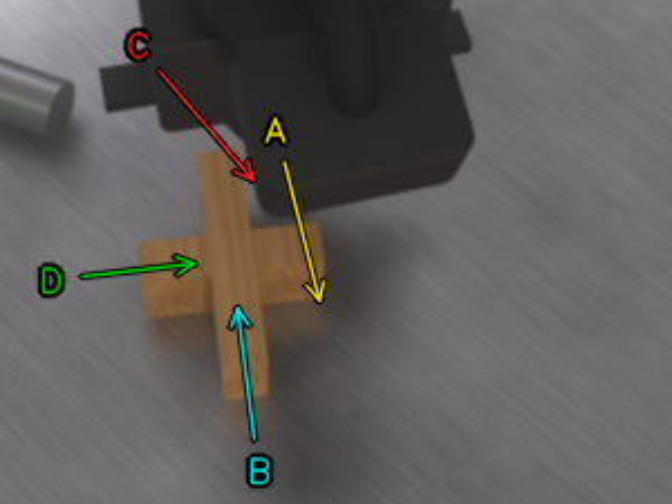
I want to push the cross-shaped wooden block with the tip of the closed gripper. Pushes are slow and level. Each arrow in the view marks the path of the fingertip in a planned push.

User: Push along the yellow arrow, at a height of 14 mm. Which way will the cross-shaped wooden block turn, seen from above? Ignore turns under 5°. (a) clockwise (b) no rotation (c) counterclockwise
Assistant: a
